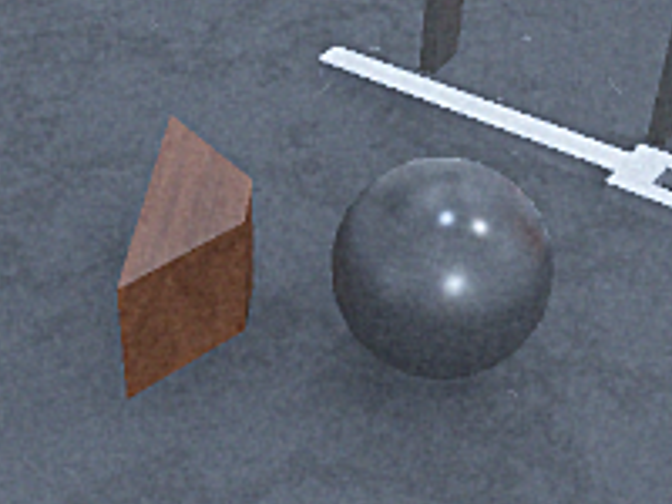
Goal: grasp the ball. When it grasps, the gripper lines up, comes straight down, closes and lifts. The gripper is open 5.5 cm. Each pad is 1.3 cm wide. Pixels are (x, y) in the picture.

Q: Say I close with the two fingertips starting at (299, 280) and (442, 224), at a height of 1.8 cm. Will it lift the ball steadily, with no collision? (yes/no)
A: no
